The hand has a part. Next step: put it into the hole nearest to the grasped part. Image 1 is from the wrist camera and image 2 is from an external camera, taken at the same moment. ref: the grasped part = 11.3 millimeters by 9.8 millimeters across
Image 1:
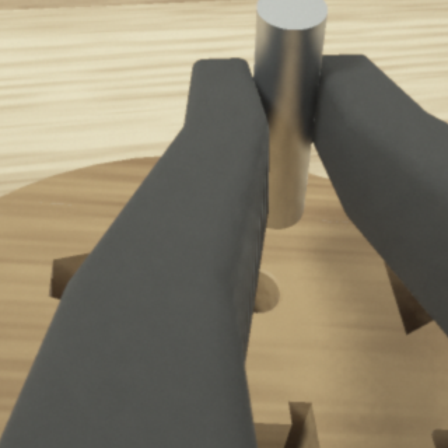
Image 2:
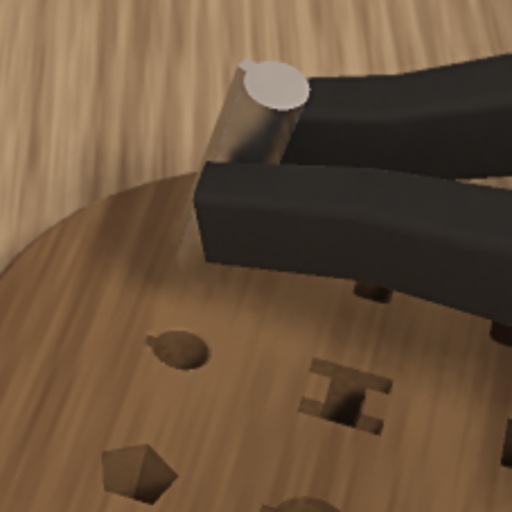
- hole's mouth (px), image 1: (253, 289)
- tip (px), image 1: (275, 206)
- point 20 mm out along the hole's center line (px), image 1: (273, 212)
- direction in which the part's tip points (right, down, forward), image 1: [0.03, 0.78, 0.63]
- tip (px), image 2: (205, 260)
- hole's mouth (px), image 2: (181, 347)
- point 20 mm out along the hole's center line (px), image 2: (203, 266)
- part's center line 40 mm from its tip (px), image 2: (272, 96)
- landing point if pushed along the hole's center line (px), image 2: (181, 347)
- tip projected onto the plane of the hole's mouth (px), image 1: (253, 289)
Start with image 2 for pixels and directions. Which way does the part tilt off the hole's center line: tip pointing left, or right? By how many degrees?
left, 5 degrees
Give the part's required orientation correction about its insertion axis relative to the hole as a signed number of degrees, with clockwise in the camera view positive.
-23°
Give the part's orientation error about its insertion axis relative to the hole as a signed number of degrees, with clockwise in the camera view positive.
23°
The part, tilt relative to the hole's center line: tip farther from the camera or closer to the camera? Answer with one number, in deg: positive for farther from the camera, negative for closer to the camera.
8
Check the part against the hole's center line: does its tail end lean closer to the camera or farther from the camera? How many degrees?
closer, 8 degrees
